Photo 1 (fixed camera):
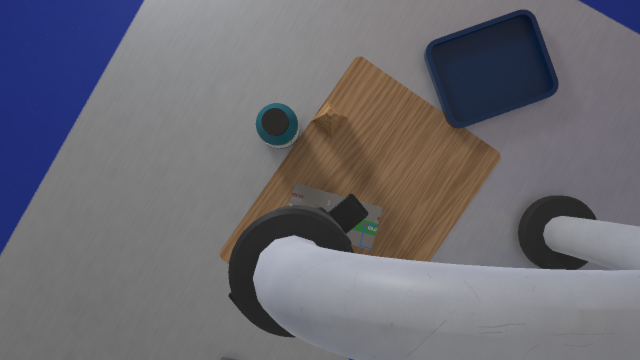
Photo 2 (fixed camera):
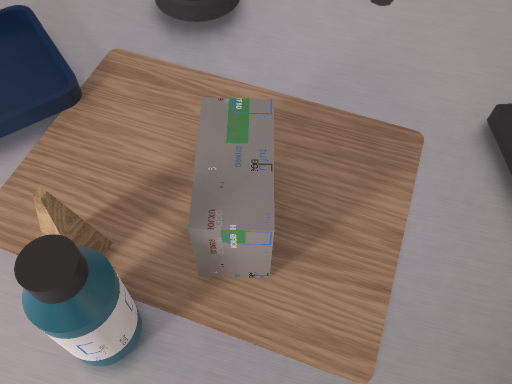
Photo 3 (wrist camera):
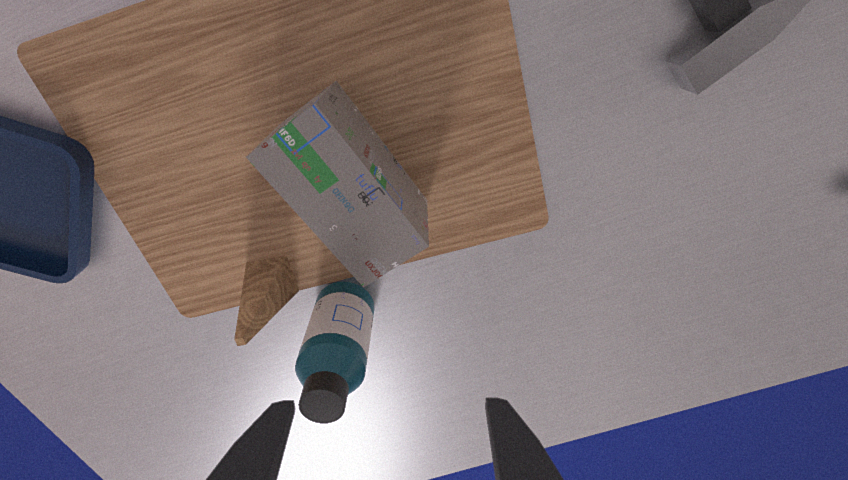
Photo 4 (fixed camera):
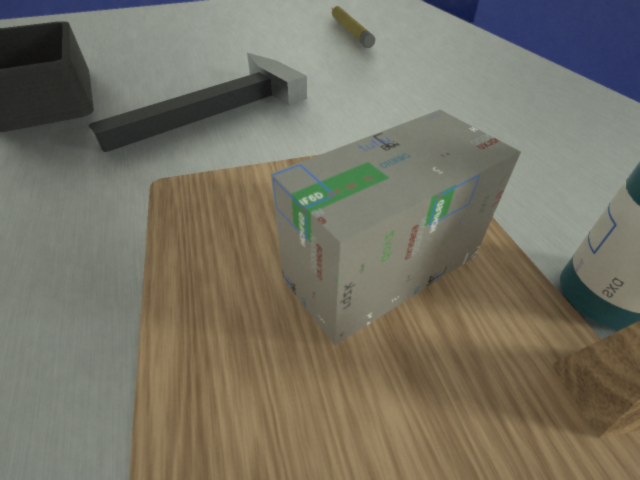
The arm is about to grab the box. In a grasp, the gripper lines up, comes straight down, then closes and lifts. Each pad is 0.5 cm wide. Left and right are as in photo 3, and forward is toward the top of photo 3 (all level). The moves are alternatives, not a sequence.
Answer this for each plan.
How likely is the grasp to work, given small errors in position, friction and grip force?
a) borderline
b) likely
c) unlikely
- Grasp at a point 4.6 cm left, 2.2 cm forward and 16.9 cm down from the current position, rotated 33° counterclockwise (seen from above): b
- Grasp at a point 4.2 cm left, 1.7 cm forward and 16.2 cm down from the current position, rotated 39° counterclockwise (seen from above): b
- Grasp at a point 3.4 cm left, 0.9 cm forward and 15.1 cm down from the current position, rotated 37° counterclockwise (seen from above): b
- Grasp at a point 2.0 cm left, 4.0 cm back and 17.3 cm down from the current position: c
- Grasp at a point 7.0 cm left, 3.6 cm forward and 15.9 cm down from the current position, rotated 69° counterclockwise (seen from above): c
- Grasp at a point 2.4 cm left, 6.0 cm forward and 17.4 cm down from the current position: c
